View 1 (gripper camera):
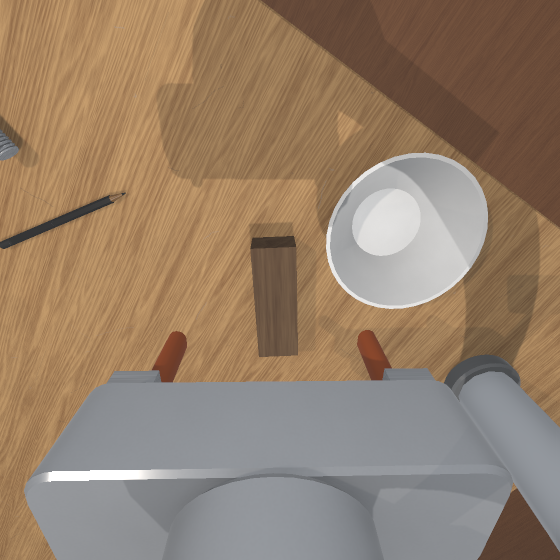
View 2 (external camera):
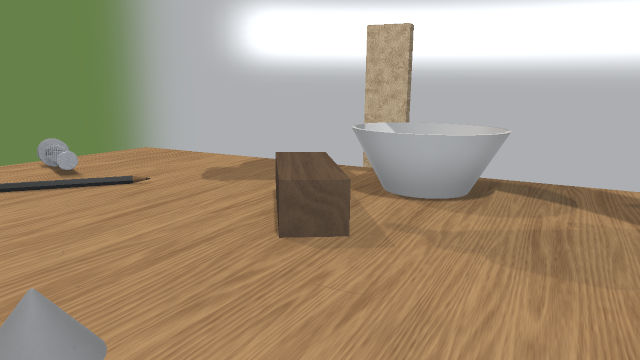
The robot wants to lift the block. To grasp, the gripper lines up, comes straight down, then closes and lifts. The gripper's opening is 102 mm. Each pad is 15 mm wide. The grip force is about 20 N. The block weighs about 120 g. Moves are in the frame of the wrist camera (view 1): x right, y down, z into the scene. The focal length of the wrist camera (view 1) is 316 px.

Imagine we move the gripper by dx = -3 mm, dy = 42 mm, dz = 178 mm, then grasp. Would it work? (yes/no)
yes

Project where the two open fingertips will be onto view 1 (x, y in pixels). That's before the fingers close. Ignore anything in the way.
[229, 348] and [317, 347]
